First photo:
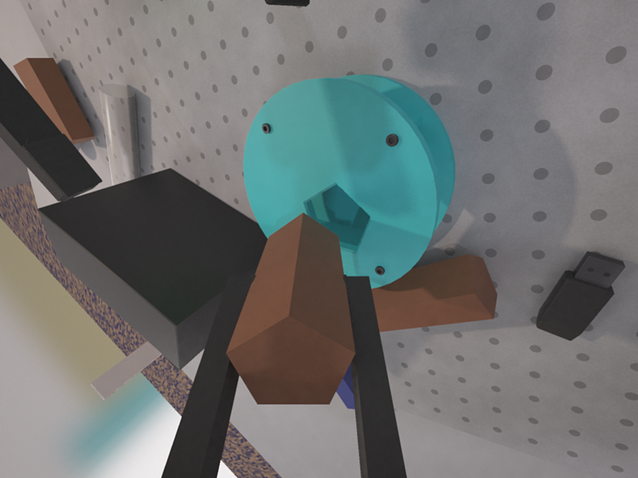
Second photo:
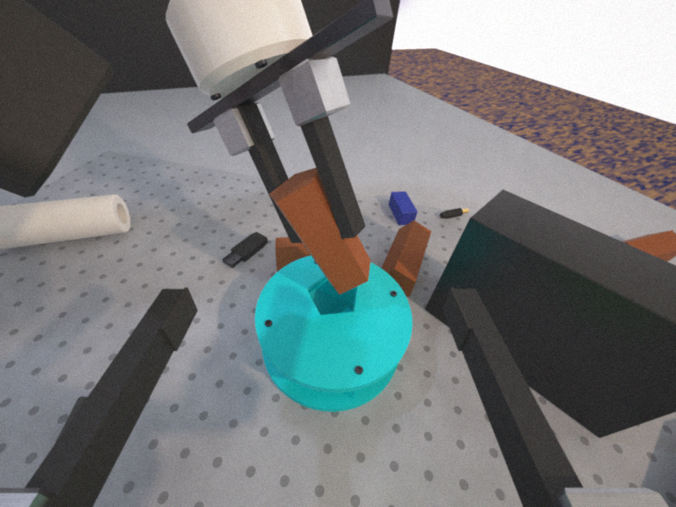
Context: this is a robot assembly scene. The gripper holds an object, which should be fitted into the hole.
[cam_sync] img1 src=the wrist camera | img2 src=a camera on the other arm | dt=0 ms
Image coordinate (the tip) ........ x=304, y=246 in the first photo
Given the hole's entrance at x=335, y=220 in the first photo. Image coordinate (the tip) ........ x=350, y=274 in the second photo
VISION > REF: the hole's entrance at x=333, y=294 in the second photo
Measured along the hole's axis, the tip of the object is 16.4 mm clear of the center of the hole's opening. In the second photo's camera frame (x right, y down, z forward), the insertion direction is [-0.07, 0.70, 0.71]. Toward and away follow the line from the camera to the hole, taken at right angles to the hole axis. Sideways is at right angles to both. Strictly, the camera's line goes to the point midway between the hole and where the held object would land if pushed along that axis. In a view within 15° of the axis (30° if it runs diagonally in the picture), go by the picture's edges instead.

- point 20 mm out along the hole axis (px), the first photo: x=312, y=239
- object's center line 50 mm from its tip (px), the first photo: x=296, y=319
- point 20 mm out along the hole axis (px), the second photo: x=335, y=274
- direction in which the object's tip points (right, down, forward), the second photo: [0.45, 0.73, 0.52]
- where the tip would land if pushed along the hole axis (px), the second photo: x=347, y=290
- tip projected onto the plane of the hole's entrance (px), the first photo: x=322, y=231
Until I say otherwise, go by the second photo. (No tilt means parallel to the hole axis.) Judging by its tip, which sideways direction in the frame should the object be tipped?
Left
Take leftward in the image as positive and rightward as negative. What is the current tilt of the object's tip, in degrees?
-31°
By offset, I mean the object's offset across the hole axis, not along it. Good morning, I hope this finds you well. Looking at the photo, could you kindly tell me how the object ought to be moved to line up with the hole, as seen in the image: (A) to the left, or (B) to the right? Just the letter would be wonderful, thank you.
A
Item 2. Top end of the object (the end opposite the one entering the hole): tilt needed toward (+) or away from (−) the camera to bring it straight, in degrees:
6°
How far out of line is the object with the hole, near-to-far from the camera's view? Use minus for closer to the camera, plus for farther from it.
+4.4 mm
